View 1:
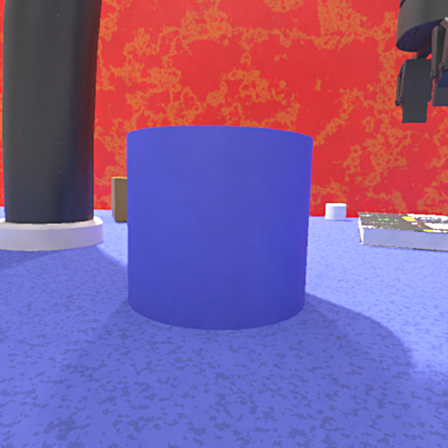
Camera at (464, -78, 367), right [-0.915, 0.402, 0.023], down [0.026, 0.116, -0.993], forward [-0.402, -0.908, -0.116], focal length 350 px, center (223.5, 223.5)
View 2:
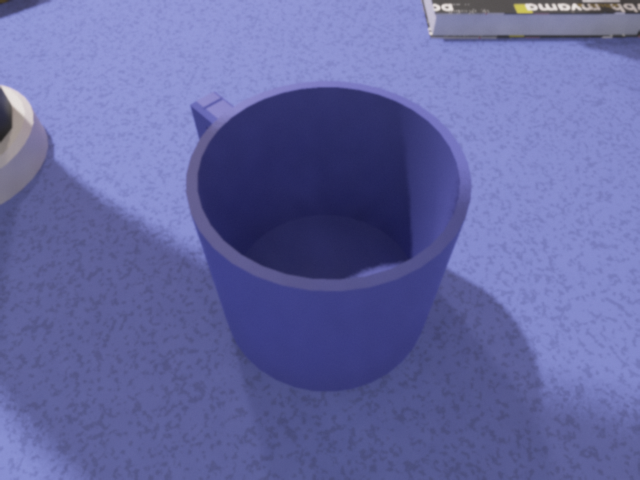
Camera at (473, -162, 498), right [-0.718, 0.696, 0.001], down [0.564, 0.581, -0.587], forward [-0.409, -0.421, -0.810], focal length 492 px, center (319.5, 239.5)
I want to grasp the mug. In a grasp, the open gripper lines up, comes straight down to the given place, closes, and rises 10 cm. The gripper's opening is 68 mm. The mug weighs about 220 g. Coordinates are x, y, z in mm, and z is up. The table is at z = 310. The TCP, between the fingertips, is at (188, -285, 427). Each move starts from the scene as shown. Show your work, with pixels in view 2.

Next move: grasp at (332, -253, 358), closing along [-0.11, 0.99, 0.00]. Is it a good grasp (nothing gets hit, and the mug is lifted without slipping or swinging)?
Open fingertips: (345, 90) and (479, 159)
Their height above the table: 48 mm
Way in: clear.
Between the pads: nothing. They close 11 mm to the side of it.
Answer: No.

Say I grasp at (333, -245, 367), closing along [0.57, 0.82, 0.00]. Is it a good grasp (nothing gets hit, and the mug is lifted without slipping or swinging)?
Open fingertips: (403, 66) and (453, 177)
Their height above the table: 57 mm
Way in: a finger hits the mug at (451, 137).
Answer: No.
